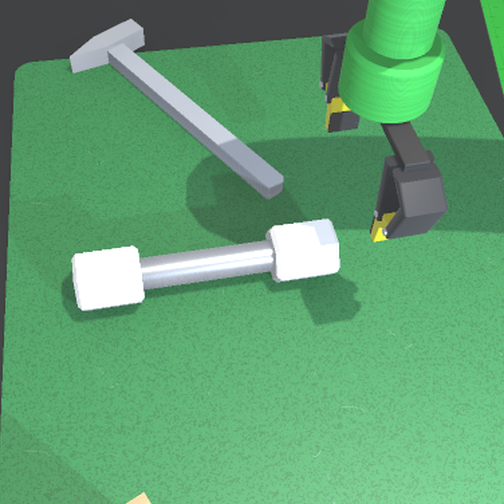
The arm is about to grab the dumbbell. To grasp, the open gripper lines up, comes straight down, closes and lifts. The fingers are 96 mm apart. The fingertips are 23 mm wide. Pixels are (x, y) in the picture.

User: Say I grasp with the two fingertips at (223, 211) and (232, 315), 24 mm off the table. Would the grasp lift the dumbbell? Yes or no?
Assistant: No
